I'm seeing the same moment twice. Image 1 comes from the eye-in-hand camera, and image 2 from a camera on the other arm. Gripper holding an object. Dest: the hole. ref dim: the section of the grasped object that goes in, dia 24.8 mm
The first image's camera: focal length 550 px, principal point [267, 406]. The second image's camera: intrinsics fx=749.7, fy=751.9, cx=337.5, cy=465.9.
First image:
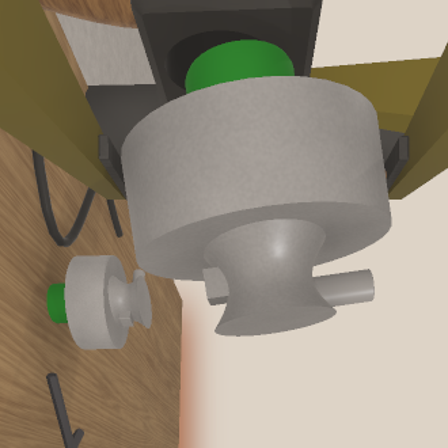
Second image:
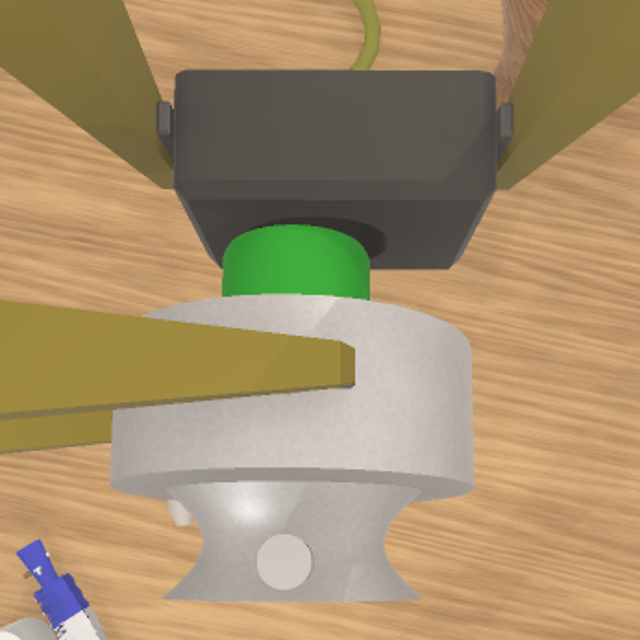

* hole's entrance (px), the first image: [221, 67]
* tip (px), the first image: [238, 74]
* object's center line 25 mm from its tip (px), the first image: [254, 183]
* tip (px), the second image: [296, 256]
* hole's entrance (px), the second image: [315, 244]
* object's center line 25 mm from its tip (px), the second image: [295, 400]
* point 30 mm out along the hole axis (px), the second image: [314, 414]
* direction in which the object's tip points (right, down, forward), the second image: [0.00, -0.99, 0.14]
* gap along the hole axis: 3.5 mm
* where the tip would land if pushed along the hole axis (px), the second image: [296, 236]
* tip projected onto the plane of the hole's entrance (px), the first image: [238, 58]
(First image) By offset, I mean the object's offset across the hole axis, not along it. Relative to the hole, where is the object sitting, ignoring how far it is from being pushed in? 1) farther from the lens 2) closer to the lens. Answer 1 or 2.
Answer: 2
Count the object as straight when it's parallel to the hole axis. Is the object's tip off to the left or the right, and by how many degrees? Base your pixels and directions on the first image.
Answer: The left, 5°
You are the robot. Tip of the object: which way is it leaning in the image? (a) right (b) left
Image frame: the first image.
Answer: b
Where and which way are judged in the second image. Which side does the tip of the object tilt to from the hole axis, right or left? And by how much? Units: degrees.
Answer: 0 degrees
